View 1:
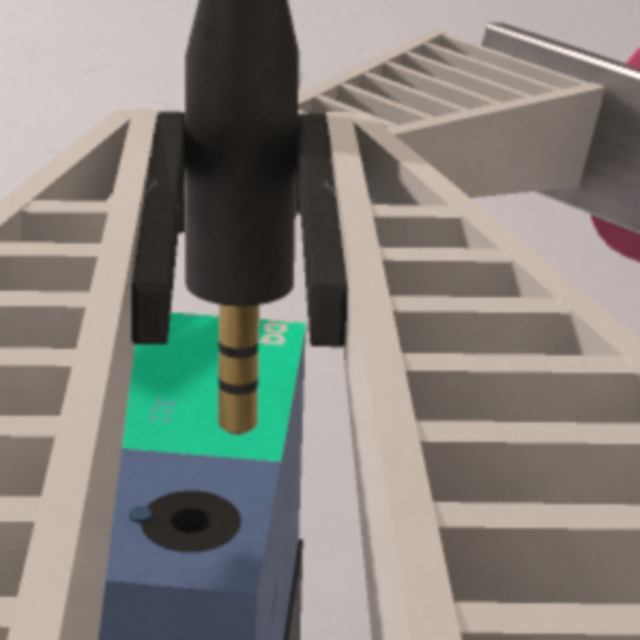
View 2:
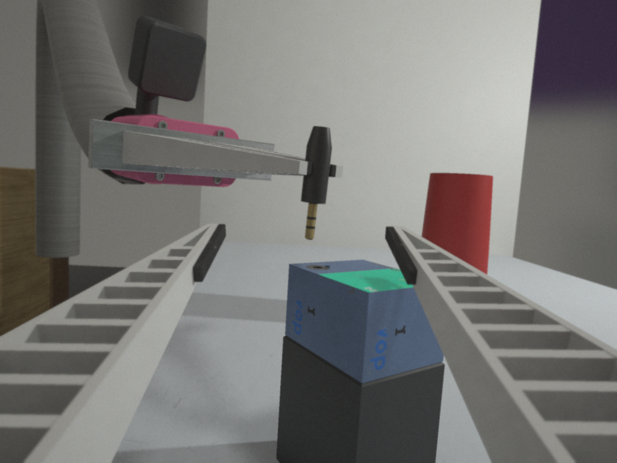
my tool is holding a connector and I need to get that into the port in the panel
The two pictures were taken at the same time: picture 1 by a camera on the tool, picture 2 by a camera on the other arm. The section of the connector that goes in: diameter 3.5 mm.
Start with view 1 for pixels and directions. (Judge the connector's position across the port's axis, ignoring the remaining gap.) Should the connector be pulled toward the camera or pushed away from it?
pushed

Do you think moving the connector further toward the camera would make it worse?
Yes

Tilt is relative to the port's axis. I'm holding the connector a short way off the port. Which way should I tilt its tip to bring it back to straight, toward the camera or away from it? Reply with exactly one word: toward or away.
away

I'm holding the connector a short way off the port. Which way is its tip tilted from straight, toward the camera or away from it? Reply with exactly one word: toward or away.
toward

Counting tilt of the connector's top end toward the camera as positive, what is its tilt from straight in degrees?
-4°

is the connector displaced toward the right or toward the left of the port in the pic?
toward the right

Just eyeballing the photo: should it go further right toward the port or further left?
It should go further left.

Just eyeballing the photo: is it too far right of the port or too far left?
It's too far right.
